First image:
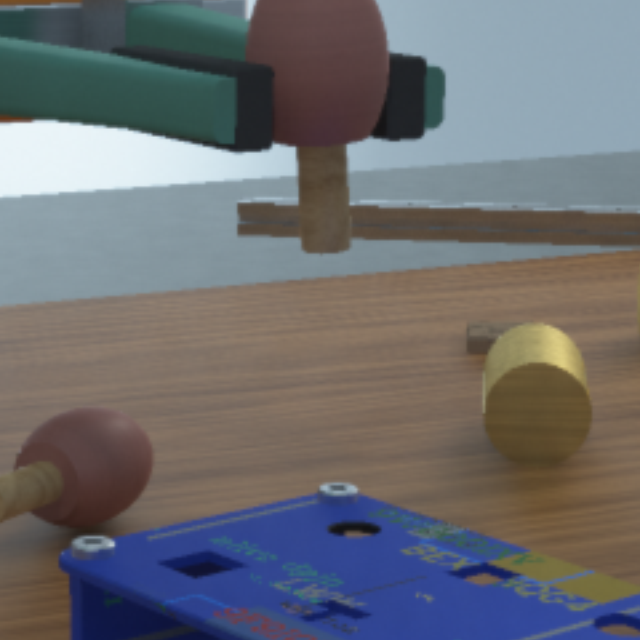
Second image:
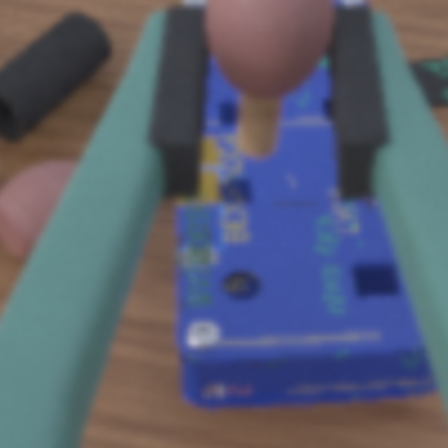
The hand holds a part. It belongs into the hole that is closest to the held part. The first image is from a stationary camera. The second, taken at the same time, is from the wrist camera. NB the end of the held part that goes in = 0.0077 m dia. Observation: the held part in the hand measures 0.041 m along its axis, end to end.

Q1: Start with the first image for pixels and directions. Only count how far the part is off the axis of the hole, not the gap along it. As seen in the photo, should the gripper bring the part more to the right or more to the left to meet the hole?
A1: It should bring it more to the right.

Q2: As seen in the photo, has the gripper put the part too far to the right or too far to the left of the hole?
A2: It has put it too far to the left.

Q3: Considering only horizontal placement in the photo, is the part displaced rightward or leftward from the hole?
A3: It's displaced leftward.

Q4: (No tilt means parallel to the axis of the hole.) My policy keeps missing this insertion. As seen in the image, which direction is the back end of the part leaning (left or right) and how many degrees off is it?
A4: Left, 3 degrees

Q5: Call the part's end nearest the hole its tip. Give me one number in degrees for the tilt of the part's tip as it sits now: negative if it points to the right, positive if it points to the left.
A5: -3°

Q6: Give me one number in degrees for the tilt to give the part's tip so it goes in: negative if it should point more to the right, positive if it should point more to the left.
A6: +3°
